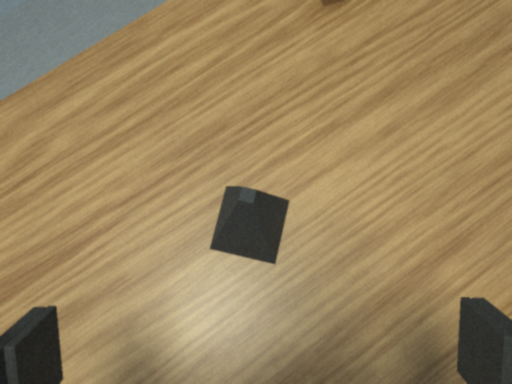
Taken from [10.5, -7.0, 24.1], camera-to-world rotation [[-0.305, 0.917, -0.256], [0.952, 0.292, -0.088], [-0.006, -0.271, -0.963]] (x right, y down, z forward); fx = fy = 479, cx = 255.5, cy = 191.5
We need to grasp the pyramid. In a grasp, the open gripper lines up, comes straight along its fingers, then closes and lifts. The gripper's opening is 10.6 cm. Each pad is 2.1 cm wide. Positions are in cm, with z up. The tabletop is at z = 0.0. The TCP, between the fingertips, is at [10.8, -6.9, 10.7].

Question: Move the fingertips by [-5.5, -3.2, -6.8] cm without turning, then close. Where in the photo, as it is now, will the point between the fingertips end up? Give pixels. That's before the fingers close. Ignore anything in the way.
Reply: [227, 187]

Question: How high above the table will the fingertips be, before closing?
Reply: 3.9 cm

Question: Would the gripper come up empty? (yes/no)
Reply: no

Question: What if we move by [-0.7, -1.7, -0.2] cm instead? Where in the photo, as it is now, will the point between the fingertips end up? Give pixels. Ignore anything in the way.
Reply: [207, 292]

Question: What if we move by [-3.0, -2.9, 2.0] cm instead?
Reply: [186, 182]

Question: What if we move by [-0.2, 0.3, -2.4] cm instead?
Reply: [270, 334]

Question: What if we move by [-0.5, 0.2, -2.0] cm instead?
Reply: [269, 321]

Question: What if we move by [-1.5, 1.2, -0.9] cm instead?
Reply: [314, 298]

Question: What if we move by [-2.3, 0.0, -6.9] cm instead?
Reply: [275, 279]
